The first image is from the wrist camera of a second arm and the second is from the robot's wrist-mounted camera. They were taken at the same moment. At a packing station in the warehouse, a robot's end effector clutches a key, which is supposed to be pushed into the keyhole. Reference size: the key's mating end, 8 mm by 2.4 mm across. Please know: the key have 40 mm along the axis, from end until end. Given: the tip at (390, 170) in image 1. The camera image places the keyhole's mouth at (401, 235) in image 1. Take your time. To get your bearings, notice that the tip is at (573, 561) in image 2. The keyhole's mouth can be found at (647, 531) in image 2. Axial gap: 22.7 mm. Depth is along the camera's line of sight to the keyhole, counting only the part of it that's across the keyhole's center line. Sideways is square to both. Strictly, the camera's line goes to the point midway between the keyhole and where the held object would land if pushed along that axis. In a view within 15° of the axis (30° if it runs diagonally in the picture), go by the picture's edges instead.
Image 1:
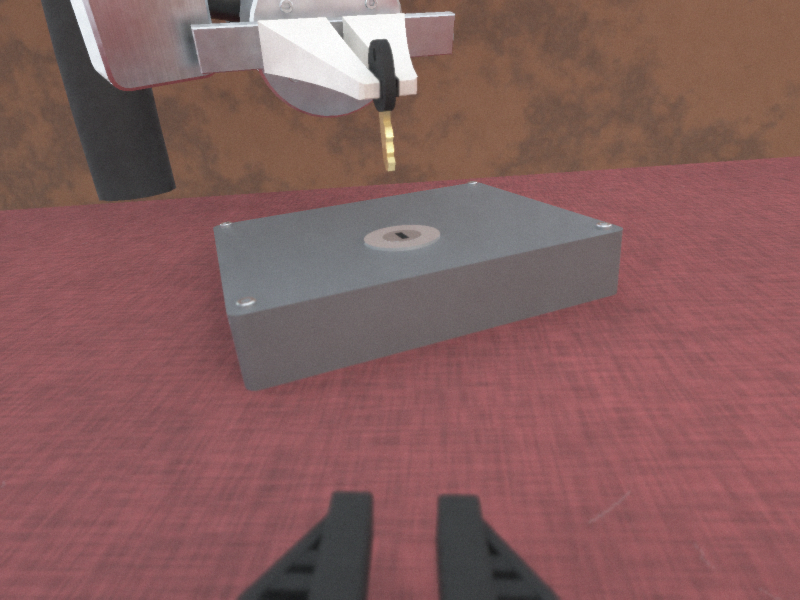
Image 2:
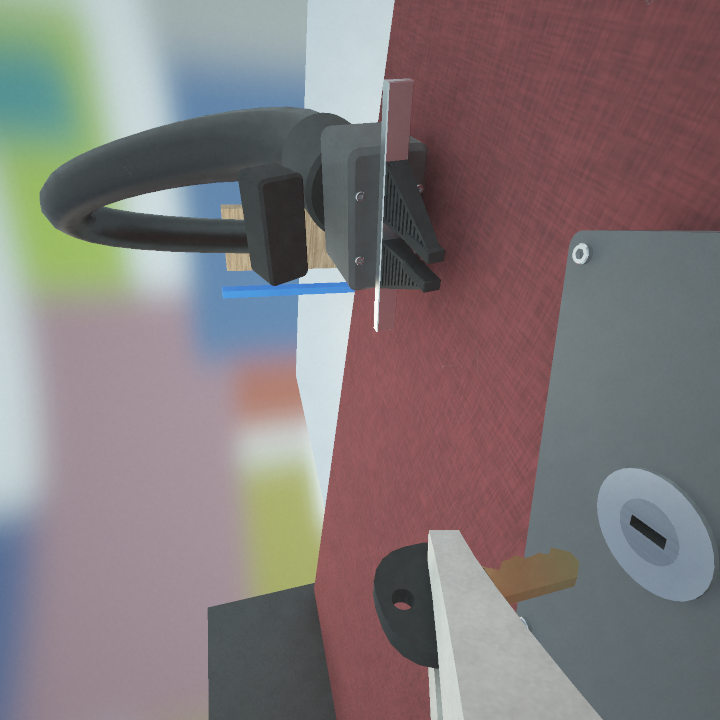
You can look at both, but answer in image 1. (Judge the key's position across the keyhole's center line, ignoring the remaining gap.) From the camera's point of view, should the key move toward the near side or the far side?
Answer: Toward the near side.
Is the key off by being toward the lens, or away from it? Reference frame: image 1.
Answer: Away from the lens, 2.8 mm.
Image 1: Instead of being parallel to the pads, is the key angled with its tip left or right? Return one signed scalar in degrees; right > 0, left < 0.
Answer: 0.0
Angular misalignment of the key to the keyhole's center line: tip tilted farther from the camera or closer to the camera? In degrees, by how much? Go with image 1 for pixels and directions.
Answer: 0.0°
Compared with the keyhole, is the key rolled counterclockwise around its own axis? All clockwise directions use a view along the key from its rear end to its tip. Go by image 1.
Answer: No
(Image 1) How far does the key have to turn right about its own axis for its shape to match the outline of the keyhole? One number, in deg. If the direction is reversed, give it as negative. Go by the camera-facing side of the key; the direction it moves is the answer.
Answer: 5.1
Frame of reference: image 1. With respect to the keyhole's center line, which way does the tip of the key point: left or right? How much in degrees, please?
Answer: 0.0°
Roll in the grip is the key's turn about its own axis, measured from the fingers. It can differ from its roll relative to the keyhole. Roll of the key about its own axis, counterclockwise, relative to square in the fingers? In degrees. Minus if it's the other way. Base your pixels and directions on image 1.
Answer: -5.1
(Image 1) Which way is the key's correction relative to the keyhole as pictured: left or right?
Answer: Right
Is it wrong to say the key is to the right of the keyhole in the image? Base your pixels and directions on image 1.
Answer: Yes
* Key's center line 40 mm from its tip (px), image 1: (378, 40)
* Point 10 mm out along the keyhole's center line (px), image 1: (399, 208)
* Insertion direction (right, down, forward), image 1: [0.08, 0.91, 0.40]
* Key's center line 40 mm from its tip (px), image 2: (380, 611)
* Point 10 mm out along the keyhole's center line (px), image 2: (610, 540)
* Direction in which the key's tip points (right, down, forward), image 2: [0.96, -0.09, 0.27]
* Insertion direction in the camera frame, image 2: [0.96, -0.09, 0.27]
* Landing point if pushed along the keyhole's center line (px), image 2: (662, 538)
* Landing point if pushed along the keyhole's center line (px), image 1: (396, 233)
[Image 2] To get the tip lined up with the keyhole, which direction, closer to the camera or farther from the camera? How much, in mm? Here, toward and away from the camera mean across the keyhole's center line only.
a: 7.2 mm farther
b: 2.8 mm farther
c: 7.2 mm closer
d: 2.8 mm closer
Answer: b
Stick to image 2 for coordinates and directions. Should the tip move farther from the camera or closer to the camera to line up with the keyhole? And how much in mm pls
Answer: Farther, 2.8 mm
